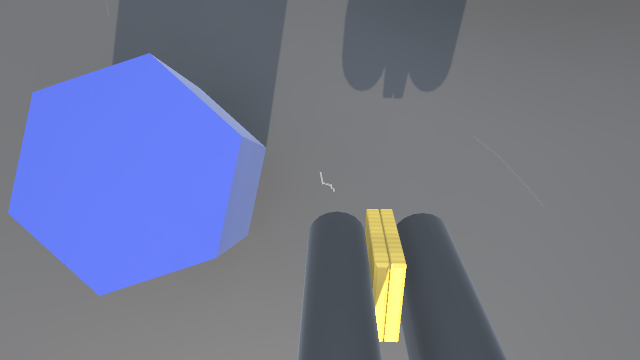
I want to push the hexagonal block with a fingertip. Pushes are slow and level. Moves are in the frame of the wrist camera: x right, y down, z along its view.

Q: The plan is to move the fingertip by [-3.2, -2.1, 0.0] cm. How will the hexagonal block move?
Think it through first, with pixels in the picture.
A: The push goes from [376, 243] to [216, 136].
In the picture, it goes mostly left.
The center of mass is at [157, 175]. Projected to the push's height, it's at [139, 175].
The push's line passes above the center of mass.
Pushing left, above the center of mass, turns it counterclockwise.
Answer: It slides, and turns counterclockwise by about 20° (seen from above).
